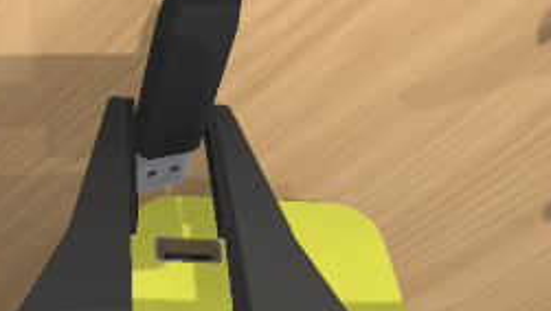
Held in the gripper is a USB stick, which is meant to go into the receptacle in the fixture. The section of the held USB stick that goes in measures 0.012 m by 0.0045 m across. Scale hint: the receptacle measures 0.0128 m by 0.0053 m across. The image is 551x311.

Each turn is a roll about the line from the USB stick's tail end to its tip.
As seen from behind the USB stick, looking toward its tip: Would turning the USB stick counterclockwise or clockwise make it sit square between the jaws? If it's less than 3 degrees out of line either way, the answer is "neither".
Clockwise

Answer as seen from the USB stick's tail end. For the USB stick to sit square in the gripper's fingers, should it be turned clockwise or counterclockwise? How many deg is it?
Clockwise, 21 degrees

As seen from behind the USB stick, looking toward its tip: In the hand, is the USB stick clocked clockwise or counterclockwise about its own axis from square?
Counterclockwise
